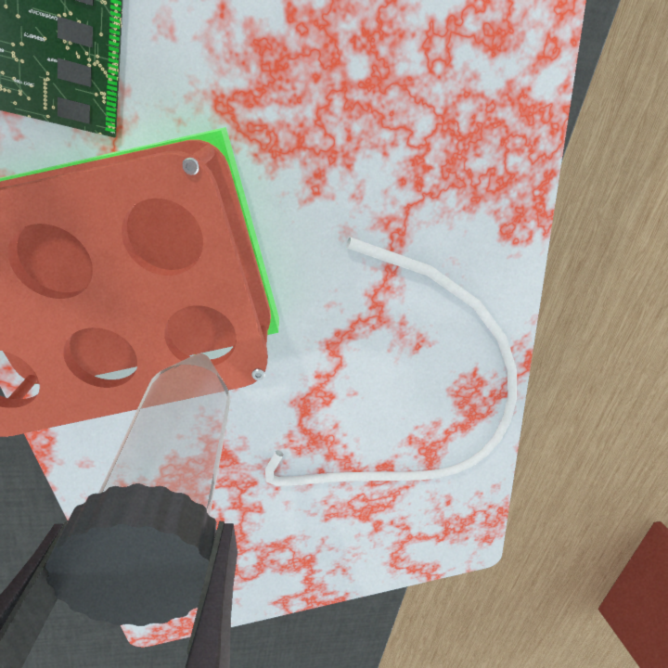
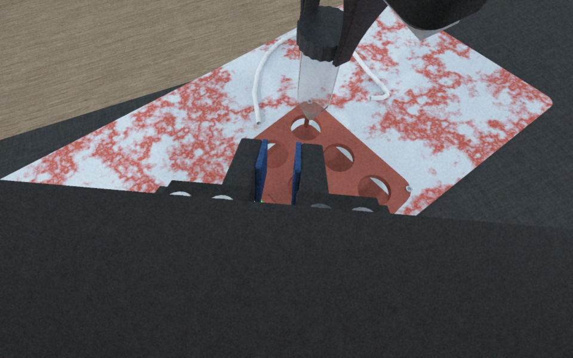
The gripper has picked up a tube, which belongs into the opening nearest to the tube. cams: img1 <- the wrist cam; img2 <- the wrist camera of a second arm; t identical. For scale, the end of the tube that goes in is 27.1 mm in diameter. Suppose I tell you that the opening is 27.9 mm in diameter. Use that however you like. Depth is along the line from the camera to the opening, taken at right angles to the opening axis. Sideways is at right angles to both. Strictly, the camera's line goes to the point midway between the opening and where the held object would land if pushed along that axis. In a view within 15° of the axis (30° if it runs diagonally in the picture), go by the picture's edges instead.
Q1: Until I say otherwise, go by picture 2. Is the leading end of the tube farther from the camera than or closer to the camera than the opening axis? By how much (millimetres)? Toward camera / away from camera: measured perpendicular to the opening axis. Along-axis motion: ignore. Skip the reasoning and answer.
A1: farther, 3.8 mm
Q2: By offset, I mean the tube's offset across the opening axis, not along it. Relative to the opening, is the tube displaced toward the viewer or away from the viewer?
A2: Away from the viewer
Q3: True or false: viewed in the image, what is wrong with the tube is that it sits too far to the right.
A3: True
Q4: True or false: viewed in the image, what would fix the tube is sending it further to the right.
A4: False
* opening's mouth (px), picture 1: [200, 337]
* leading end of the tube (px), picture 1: [201, 361]
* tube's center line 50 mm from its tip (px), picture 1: [172, 451]
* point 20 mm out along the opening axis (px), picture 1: [191, 363]
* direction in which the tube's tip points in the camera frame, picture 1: [-0.09, -0.48, 0.87]
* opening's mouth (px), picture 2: [306, 127]
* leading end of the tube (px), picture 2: [310, 116]
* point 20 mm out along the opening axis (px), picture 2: [308, 114]
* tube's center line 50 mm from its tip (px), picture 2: [317, 75]
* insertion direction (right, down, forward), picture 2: [-0.02, 0.38, 0.92]
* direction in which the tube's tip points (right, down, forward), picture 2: [-0.02, 0.38, 0.92]
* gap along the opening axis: 11.4 mm
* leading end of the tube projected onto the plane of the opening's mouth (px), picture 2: [309, 124]
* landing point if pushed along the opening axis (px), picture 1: [205, 346]
